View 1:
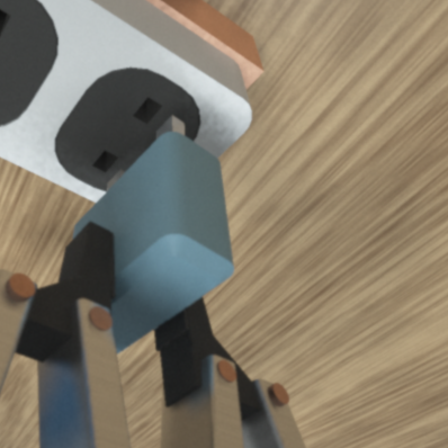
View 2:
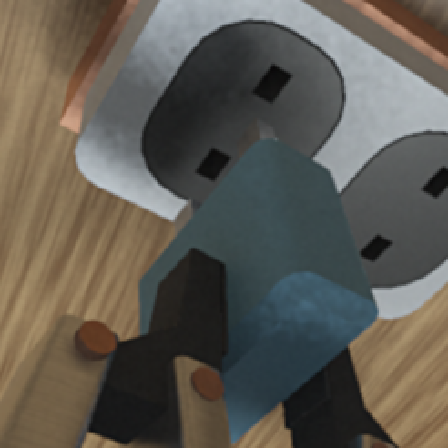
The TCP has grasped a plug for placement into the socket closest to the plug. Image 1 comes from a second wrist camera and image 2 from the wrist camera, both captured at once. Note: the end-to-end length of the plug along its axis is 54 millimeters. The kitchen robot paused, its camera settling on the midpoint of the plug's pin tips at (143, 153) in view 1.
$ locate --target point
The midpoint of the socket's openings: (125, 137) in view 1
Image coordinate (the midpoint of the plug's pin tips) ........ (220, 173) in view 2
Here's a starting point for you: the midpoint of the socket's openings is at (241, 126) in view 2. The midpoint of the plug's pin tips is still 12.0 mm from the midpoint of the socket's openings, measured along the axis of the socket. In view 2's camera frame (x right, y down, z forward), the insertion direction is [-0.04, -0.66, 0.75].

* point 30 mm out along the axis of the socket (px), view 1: (124, 210)
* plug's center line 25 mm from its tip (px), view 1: (141, 216)
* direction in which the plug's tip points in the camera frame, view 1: [0.08, -0.72, 0.69]
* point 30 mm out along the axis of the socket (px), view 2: (254, 211)
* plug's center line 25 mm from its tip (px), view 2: (234, 257)
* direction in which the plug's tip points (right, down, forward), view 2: [-0.08, -0.69, 0.72]
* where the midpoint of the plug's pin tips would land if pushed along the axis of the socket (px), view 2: (217, 142)
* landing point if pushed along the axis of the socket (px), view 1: (143, 127)
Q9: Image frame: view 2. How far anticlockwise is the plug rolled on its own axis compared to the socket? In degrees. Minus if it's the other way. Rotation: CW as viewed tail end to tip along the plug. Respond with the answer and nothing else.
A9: -2
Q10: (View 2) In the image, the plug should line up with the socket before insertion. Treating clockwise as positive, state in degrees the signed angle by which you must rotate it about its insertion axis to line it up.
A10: -2°
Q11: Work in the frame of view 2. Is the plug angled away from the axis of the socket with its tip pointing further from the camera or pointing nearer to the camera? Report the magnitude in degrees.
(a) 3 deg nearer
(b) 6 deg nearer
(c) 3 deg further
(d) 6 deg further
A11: a
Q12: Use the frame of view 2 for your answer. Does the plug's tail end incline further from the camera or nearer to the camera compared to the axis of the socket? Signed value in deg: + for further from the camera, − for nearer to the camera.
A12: +3
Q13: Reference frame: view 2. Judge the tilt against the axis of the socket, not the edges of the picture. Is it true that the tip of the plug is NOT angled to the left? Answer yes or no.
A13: no
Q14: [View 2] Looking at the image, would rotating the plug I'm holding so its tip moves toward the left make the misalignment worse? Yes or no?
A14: Yes
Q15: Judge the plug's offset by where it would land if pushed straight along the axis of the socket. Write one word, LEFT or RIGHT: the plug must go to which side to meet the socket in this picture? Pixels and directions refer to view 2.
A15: RIGHT
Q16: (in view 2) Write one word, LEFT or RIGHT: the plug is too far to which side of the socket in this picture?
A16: LEFT
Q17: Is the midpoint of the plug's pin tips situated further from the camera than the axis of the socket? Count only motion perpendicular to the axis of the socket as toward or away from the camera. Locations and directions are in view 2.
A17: yes
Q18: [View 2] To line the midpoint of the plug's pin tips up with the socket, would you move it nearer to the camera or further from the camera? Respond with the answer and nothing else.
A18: nearer
